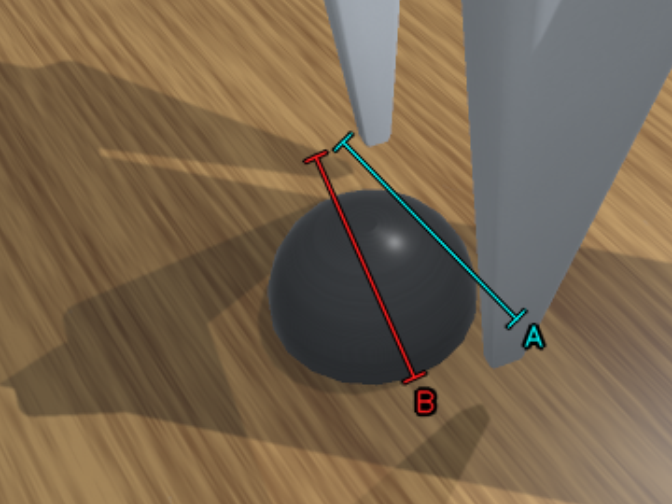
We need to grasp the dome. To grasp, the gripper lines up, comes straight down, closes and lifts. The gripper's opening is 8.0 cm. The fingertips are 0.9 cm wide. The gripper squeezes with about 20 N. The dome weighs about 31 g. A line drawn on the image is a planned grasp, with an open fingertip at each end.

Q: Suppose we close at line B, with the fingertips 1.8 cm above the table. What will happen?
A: It slips out of the fingers as they lift.
